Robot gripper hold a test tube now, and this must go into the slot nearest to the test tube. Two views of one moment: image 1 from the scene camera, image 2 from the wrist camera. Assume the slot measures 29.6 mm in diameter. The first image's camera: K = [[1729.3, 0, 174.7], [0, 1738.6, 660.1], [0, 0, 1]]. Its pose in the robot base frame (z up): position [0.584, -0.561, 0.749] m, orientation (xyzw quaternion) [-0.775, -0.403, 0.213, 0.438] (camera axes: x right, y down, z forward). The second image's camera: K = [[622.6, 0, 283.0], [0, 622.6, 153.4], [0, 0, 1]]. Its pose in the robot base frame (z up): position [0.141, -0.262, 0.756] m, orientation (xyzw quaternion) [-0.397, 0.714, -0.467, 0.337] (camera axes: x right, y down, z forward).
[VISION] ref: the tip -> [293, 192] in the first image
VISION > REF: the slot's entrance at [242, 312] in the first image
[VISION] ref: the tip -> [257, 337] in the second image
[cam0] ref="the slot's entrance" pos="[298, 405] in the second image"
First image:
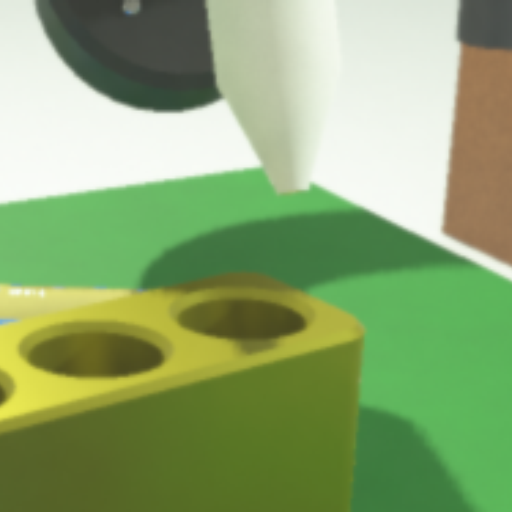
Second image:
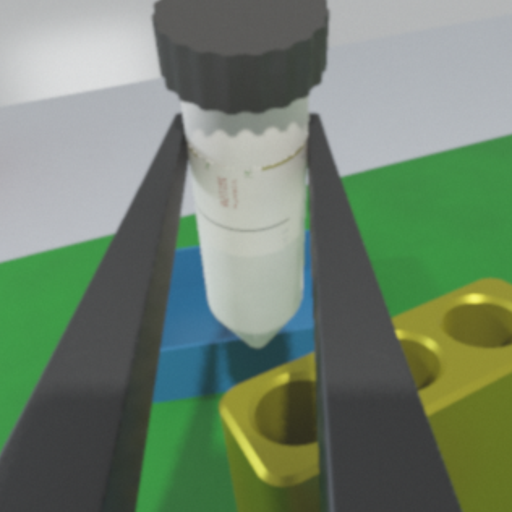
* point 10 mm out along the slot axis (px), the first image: [243, 269]
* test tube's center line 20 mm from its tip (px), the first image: [281, 97]
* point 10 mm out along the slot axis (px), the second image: [295, 381]
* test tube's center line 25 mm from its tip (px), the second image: [255, 289]
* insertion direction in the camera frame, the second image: [0.11, 0.94, 0.34]
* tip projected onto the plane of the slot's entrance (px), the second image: [268, 407]
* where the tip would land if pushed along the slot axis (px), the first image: [286, 312]
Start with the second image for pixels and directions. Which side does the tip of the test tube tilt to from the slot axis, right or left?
left
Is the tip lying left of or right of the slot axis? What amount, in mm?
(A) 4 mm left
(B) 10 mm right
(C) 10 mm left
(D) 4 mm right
C
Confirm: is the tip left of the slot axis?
yes
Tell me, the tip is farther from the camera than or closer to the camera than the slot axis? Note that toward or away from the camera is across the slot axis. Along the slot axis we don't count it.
farther
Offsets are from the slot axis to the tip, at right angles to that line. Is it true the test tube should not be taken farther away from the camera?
Yes
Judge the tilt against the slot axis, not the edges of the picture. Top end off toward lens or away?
toward
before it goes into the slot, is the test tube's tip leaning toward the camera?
no
